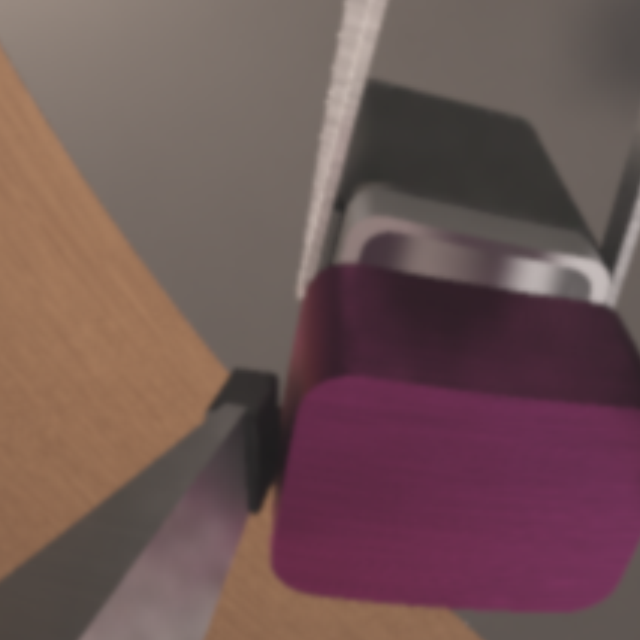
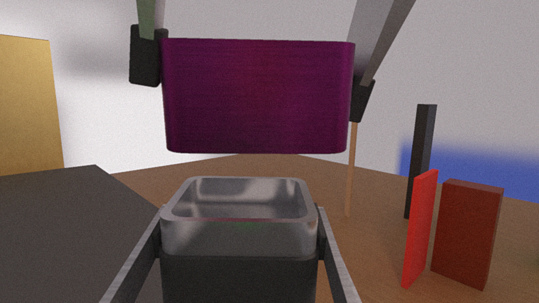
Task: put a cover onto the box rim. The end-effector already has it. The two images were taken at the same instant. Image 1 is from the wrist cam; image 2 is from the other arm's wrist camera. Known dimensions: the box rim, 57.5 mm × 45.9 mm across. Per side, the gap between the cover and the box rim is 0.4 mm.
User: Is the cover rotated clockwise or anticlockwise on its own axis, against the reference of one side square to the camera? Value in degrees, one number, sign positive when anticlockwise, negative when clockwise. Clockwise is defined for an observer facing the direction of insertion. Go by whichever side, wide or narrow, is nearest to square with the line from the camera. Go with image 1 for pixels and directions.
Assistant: -22
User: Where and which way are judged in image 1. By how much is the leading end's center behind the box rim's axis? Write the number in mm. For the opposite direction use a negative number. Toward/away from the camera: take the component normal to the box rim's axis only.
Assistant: -3
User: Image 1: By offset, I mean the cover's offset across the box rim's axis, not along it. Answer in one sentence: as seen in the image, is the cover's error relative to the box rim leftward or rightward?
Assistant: Its error is leftward.
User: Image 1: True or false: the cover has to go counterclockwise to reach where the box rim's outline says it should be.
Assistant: False.
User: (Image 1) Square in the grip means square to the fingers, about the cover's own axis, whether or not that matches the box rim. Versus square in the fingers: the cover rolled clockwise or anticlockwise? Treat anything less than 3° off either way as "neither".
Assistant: Clockwise
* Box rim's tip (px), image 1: [460, 331]
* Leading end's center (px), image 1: [448, 391]
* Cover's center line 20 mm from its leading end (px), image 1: [463, 460]
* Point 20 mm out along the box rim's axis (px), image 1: [473, 386]
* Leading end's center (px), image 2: [257, 138]
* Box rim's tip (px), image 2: [243, 194]
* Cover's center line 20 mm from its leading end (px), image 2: [257, 86]
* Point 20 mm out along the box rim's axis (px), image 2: [243, 148]
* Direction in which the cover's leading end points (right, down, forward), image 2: [-0.01, 0.97, 0.25]
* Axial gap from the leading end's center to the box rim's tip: 25 mm
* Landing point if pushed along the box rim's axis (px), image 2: [256, 196]
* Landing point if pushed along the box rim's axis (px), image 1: [435, 322]
